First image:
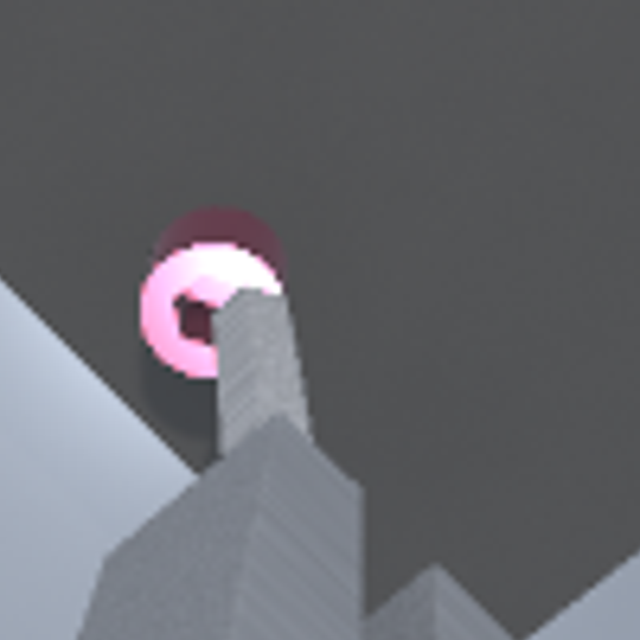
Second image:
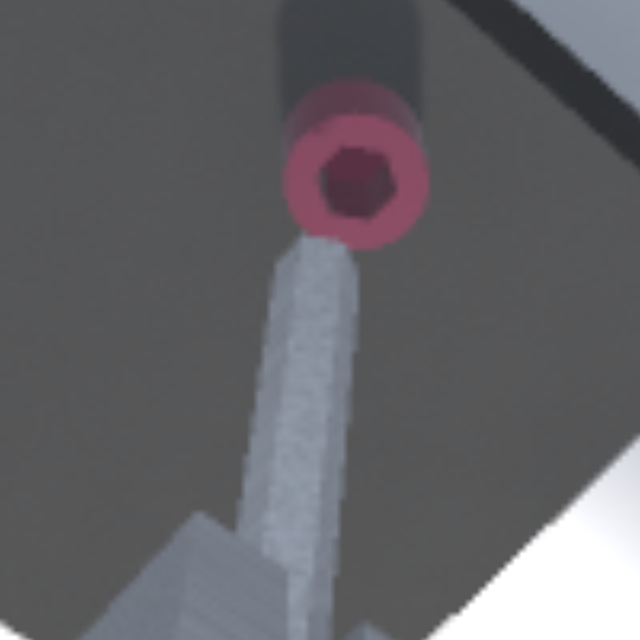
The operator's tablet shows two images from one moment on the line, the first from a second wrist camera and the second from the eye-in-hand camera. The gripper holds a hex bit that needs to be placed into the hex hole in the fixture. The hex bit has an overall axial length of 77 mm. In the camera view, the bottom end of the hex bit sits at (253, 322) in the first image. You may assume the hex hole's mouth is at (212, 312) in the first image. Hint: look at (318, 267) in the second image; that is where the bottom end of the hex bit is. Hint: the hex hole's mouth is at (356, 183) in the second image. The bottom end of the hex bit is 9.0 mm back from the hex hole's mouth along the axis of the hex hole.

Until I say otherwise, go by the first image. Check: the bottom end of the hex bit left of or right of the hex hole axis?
Right

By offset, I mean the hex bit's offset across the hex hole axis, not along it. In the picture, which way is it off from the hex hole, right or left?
right

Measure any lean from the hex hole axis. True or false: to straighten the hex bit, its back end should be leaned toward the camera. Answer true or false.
false

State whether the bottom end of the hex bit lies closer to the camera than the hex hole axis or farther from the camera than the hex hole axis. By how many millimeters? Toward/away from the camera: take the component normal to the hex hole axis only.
Closer, 3.8 mm

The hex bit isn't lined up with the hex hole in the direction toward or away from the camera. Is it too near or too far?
Too near

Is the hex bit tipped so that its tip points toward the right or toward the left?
Its tip points toward the left.

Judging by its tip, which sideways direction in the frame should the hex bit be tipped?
Right
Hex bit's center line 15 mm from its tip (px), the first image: (262, 393)
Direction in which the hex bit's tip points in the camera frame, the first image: [-0.10, -0.15, 0.98]
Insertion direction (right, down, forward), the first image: [-0.01, -0.24, 0.97]
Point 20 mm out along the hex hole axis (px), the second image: (366, 281)
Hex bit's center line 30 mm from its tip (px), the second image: (294, 476)
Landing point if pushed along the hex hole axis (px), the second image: (315, 224)
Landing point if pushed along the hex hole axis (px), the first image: (258, 276)

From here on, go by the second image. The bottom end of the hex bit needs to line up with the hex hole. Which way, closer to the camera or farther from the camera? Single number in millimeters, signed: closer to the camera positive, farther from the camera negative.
3.5

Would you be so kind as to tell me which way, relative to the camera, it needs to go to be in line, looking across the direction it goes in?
Toward the camera

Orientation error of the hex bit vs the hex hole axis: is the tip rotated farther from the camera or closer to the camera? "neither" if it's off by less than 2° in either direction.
Closer
